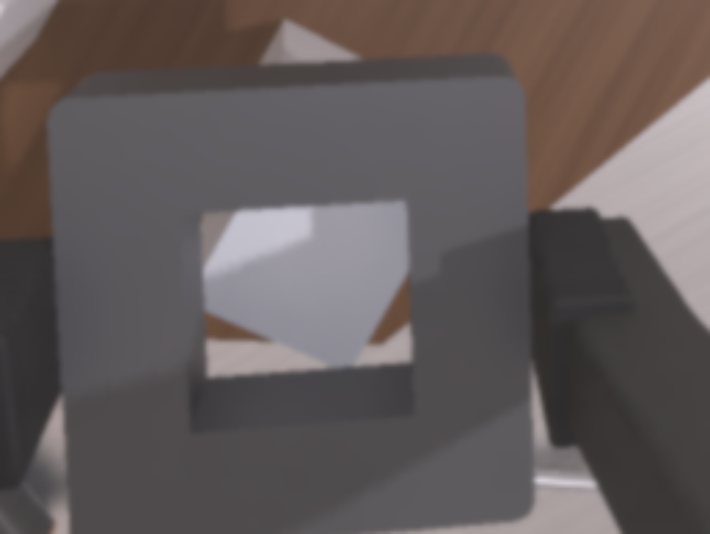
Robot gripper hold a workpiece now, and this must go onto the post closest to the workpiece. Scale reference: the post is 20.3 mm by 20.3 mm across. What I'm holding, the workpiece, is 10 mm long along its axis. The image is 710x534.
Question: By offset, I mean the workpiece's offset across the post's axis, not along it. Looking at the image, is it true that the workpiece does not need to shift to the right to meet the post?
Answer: No
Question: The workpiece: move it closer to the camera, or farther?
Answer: Farther
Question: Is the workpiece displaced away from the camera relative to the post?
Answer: No
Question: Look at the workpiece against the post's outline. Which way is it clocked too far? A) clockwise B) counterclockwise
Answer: B
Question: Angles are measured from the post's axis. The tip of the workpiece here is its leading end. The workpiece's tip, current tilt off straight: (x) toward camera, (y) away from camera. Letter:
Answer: y
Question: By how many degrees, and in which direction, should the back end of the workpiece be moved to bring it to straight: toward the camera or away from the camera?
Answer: 3°, away from the camera
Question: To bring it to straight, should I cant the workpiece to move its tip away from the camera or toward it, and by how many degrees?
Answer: Tip toward the camera, 3°
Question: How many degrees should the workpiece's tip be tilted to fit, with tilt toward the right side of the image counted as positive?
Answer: -4°
